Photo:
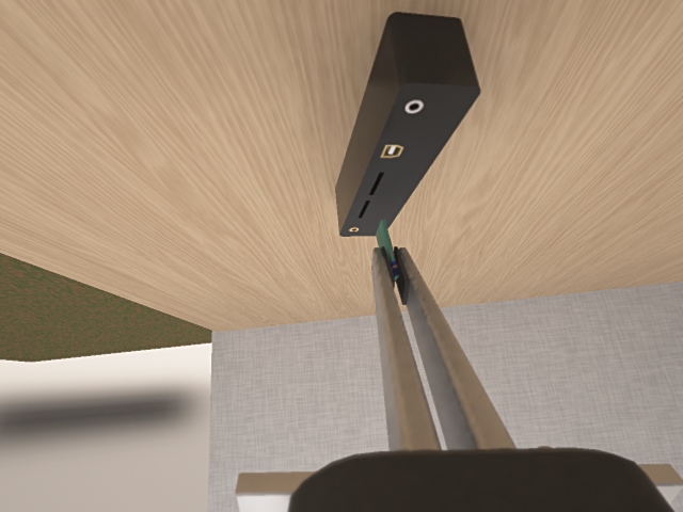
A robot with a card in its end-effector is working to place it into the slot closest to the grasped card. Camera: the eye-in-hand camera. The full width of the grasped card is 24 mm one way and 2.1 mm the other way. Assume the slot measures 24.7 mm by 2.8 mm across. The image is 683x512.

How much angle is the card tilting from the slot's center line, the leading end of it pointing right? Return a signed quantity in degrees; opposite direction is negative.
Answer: -6
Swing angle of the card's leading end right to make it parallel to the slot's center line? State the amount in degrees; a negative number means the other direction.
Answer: 6
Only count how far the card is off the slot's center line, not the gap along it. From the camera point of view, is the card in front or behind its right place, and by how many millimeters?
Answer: Behind, 3.8 mm
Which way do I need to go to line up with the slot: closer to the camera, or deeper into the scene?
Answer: Closer to the camera.
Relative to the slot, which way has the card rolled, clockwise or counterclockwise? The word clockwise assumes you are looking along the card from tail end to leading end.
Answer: counterclockwise
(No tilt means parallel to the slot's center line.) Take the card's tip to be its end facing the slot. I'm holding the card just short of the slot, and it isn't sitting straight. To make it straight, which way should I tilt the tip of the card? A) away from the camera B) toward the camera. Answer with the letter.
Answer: A
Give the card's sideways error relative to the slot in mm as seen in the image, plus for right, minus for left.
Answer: -1.2 mm
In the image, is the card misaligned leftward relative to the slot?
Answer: Yes
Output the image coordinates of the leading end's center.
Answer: (380, 227)
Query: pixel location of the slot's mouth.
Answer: (376, 184)
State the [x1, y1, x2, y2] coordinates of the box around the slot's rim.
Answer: [368, 172, 384, 195]
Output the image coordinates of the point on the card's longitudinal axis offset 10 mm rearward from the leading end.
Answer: (384, 243)
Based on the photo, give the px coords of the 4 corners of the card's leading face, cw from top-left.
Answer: (381, 219), (385, 218), (378, 234), (375, 234)
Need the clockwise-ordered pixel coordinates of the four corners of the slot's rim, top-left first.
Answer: (379, 172), (384, 172), (373, 195), (368, 194)
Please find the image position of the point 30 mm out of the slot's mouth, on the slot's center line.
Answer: (382, 231)
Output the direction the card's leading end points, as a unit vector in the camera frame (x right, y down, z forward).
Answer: [-0.20, -0.94, 0.29]
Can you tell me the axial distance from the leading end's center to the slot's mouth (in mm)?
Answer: 25.3 mm
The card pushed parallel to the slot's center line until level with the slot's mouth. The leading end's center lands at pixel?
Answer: (374, 187)
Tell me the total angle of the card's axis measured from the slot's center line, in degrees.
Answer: 7 degrees
